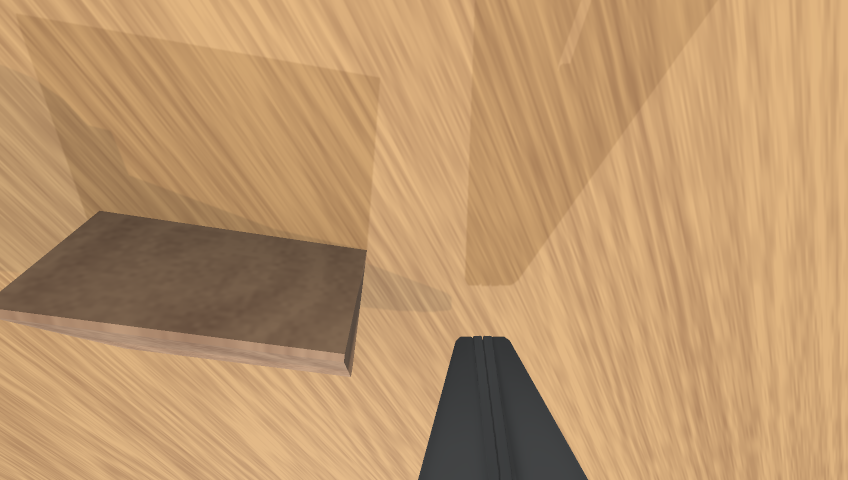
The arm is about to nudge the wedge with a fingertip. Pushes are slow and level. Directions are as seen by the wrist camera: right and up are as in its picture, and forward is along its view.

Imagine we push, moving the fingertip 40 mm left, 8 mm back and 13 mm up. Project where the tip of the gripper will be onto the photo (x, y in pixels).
(298, 290)

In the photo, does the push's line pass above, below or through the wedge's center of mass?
Above it

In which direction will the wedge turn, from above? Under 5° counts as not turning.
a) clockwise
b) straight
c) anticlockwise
c
